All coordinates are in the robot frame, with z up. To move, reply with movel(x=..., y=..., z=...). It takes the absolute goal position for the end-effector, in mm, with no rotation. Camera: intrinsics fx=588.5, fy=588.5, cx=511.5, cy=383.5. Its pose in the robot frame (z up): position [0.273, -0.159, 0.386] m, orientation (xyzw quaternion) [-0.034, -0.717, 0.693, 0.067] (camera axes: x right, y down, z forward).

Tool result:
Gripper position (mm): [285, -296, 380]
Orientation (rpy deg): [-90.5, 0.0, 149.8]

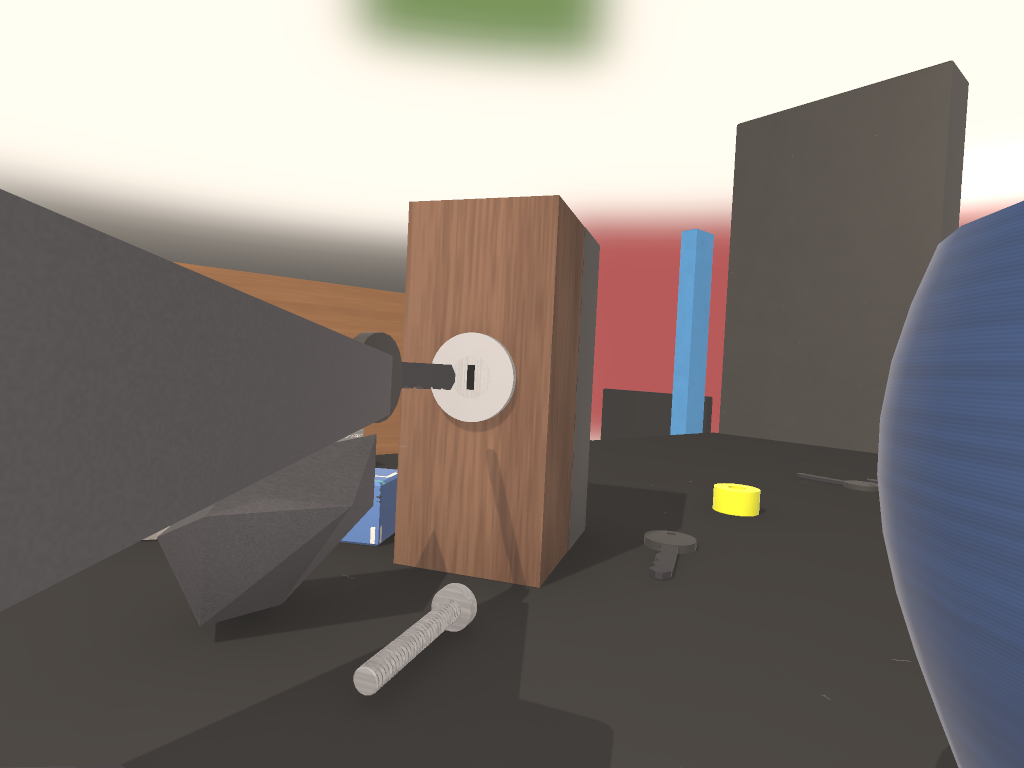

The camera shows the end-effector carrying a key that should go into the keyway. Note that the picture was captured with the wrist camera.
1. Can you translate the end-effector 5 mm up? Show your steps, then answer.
Now at [285, -296, 380]
Move by [0, 0, 5]
x: 285 + 0 = 285
y: -296 + 0 = -296
z: 380 + 5 = 385
Answer: movel(x=285, y=-296, z=385)
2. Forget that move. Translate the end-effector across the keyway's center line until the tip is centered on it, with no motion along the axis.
movel(x=285, y=-296, z=380)
